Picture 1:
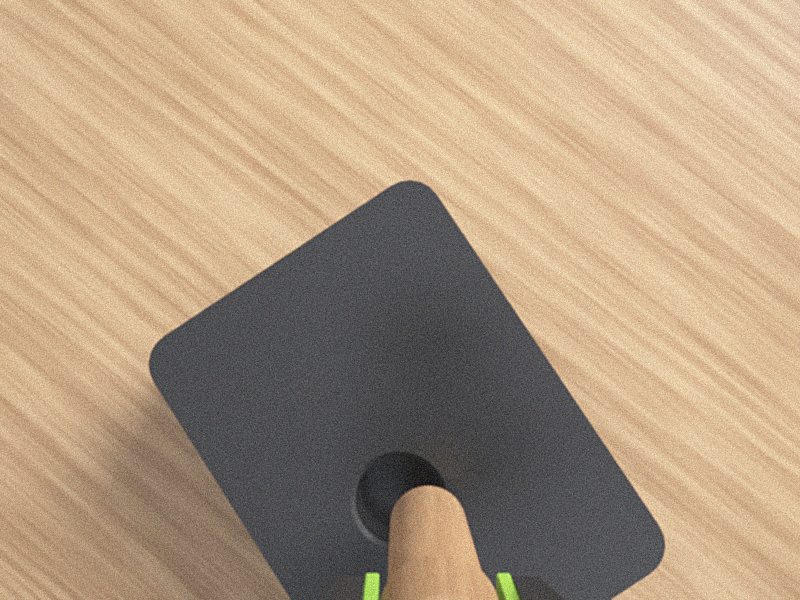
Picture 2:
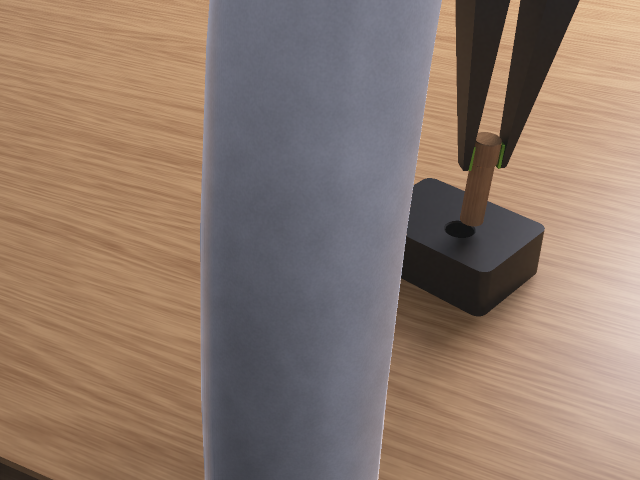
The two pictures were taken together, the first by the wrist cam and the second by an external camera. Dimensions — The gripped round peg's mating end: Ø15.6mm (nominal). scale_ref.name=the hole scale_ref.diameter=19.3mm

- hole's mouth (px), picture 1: (398, 500)
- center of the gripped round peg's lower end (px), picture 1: (427, 523)
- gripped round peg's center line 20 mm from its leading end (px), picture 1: (431, 556)
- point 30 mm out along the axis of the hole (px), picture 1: (391, 535)
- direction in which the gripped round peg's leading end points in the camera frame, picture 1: [0.00, 0.00, 1.00]
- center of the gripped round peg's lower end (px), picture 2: (471, 219)
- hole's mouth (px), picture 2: (459, 229)
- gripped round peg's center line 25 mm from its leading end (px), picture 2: (477, 188)
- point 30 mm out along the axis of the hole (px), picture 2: (464, 190)
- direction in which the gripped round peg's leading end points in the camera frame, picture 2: [-0.06, 0.81, 0.58]
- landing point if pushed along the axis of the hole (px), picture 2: (470, 230)
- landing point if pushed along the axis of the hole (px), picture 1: (428, 514)
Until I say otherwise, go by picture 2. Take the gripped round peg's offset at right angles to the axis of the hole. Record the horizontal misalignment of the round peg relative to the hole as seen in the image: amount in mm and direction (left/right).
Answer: 7 mm right
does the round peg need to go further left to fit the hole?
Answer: yes
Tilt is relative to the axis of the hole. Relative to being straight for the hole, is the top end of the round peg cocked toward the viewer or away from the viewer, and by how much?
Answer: Toward the viewer, 2°
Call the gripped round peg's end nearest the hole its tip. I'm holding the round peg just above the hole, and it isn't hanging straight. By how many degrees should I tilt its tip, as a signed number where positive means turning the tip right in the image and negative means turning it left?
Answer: 3°
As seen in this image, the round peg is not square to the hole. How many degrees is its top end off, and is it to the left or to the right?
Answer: 3 degrees, to the right
